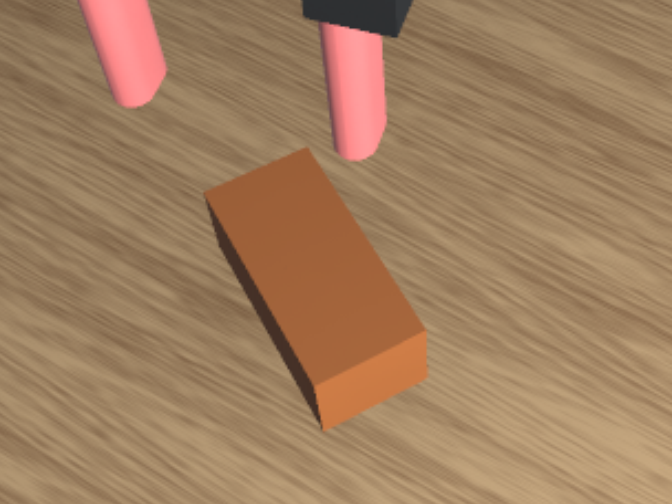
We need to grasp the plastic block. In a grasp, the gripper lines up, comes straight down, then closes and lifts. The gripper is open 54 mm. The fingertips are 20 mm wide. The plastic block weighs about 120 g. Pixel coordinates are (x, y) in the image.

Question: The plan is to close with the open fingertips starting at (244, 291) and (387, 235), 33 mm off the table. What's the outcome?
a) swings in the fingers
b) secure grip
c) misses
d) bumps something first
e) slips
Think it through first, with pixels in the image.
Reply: Way in: clear.
The fingers overlap it by 3 mm from their tips.
Width at the pads: 42 mm
Once gripped, the pads press on it about 5° from head-on.
Weight: about 120 g
Center of mass: (315, 285), 1 mm horizontally from the middle of where it's gripped
The pads can hold that.
Answer: b
